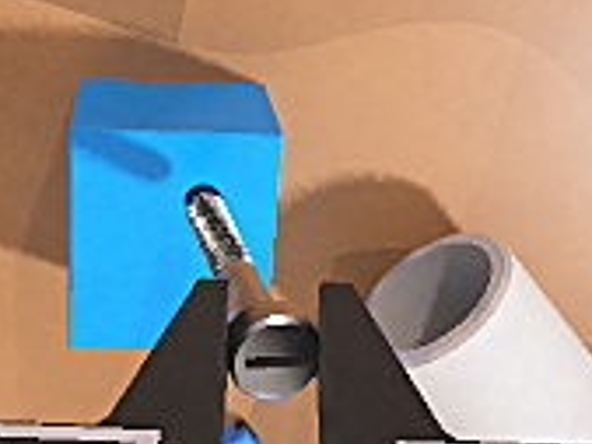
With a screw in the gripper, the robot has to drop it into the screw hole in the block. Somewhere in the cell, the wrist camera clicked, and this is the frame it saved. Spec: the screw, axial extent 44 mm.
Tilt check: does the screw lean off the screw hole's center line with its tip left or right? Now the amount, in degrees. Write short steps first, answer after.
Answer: Tip at [205, 210]
30 mm back along its center line: [249, 302]
If it were straight, that would be at [216, 304]
The difference has a component of 32.8 px right
At about 7.77 px/mm, that's 32.8 / 7.77 = 4.2 mm
Its back end leans asin(4.2 / 30) = 8° that way, so its tip points left
Answer: 8° left
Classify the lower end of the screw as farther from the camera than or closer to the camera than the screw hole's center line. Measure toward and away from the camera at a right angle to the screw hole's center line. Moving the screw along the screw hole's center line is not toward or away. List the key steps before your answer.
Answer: Tip at [205, 210], screw hole at [203, 201]
Gap along the axis ≈ 9.7 mm
Pushed straight in, it lands at [202, 186]
Its miss has a component of 15.1 px closer to the camera
Scale that way ≈ 5.5 px/mm
Offset = 15.1 / 5.5 = 2.7 mm
Answer: Closer
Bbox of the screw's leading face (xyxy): [187, 193, 222, 226]
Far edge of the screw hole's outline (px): [205, 218]
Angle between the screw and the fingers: 15°
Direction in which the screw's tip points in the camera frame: [-0.20, -0.35, 0.92]
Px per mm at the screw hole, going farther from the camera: 5.5
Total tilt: 8°
